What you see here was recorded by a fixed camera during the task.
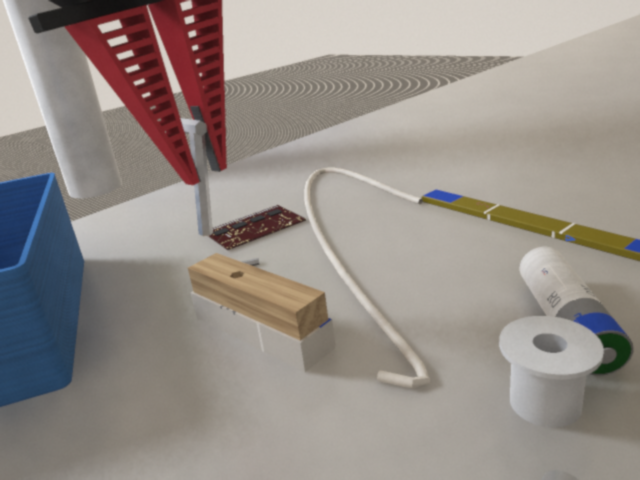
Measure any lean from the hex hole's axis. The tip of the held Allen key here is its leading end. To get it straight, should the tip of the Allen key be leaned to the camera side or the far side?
Lean it 4° to the far side.

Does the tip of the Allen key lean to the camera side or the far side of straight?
It leans to the camera side, by 4°.

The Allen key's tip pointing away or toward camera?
toward

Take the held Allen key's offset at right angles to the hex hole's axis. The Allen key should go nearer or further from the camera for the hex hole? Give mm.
Nearer, 14.6 mm.

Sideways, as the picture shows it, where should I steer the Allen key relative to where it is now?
Further right

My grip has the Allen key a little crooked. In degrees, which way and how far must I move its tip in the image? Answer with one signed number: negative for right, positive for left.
-7°
